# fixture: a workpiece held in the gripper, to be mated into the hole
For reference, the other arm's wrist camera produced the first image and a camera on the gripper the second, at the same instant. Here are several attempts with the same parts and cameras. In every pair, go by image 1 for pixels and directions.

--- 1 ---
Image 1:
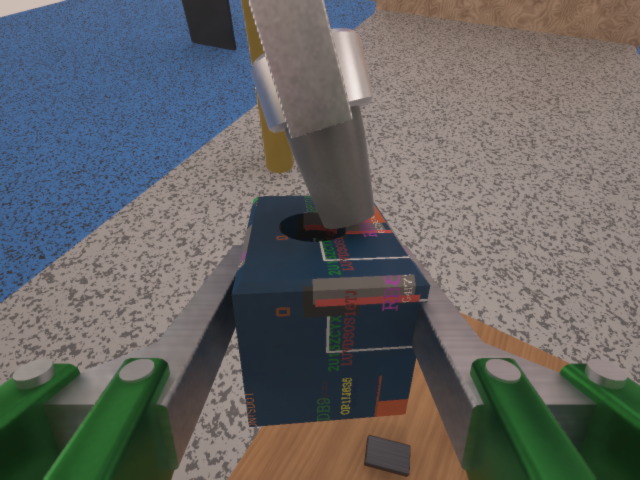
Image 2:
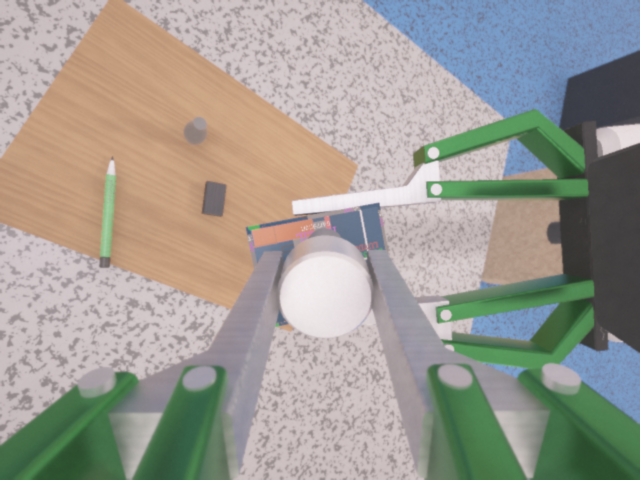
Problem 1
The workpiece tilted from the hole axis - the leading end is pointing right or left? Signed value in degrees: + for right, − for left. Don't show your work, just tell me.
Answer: +17.4
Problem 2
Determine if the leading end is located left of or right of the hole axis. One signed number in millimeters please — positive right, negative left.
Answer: +9.5
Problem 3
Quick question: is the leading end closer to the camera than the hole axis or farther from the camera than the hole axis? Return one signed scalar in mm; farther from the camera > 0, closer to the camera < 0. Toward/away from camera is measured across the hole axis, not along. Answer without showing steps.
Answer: -0.4
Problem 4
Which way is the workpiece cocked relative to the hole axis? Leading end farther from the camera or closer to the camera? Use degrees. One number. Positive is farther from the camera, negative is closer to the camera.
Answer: -9.2

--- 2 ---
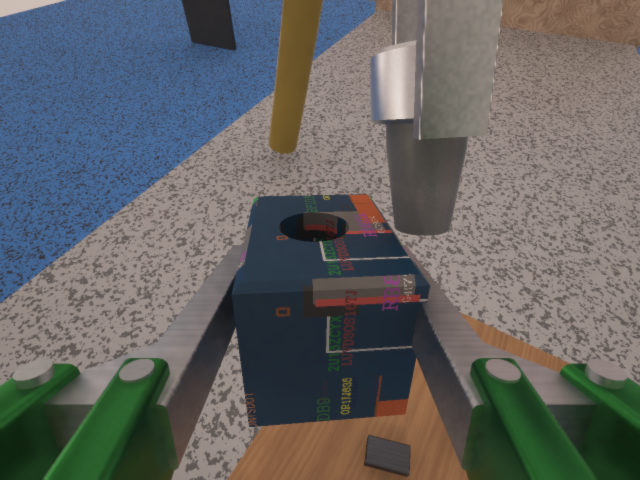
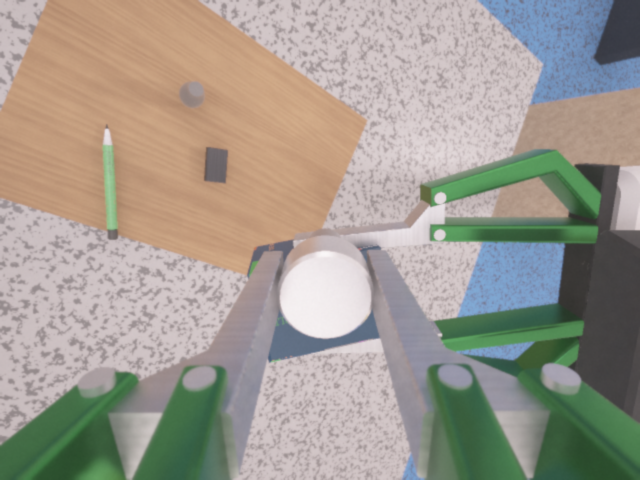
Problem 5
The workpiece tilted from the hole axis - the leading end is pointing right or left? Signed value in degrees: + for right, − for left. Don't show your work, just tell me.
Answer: +5.1
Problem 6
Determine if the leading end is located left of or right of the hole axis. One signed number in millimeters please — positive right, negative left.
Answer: +29.0
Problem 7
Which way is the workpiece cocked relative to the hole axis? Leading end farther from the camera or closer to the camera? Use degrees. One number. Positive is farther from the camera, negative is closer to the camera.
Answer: -6.6

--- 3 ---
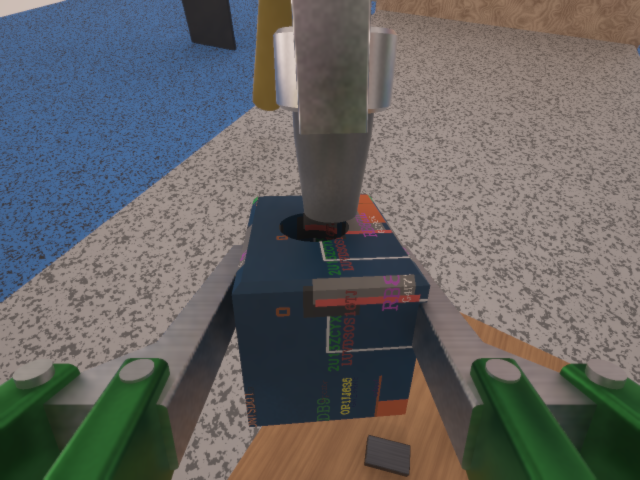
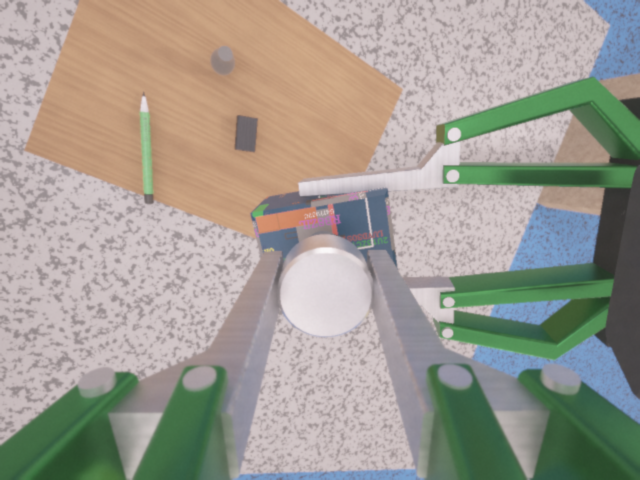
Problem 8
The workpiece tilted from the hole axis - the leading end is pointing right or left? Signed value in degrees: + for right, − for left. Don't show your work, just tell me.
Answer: 0.0
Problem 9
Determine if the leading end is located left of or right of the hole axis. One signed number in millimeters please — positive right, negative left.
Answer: +4.4
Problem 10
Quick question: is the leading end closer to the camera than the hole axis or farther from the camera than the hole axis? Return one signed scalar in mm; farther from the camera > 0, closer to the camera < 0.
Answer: +1.0
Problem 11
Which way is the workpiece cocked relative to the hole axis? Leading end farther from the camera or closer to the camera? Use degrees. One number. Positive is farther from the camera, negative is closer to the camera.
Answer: +1.0

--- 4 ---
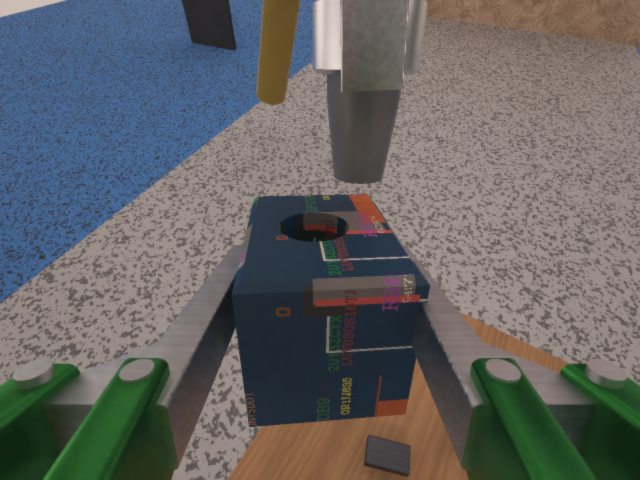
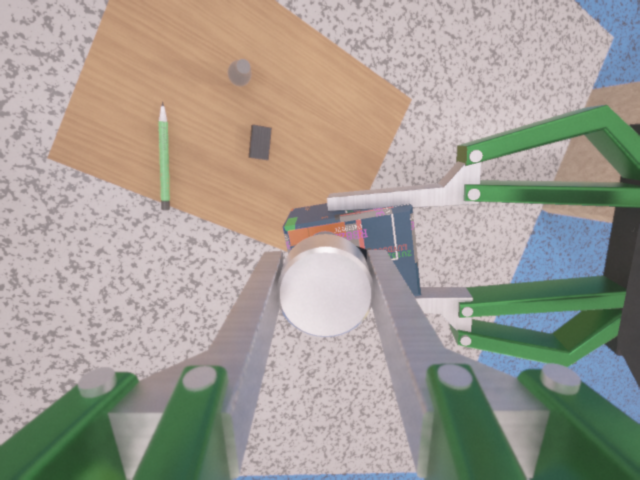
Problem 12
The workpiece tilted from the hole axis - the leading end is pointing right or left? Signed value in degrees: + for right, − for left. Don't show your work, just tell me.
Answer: 0.0
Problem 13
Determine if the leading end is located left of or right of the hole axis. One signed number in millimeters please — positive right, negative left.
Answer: +11.9
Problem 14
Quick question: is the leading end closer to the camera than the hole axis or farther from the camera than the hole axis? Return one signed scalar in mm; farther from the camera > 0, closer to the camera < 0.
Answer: +12.1
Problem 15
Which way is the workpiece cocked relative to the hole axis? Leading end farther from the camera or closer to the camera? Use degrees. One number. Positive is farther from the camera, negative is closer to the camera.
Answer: 0.0

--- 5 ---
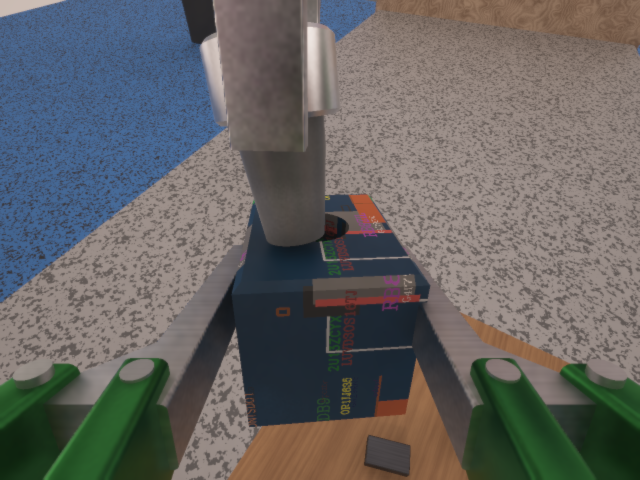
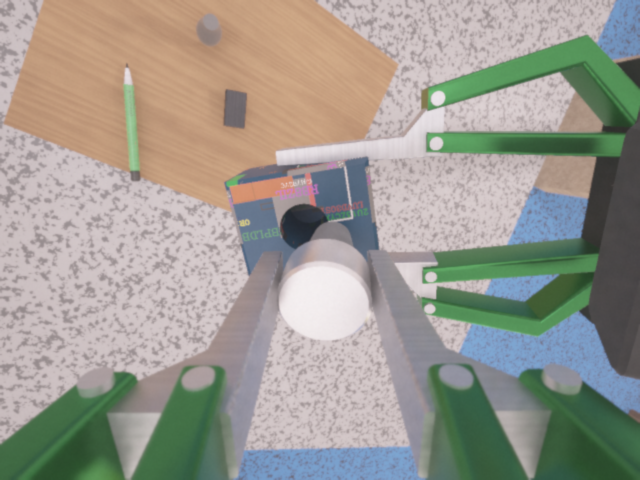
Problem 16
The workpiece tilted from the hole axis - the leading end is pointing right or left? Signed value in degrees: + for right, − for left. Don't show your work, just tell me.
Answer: +6.5
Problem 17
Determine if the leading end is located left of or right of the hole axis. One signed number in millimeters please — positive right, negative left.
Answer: -4.8
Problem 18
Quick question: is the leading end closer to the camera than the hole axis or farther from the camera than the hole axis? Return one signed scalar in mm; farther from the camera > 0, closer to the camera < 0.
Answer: -10.3
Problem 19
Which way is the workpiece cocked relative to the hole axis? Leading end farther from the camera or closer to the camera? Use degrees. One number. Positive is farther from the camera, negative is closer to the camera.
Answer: -5.6
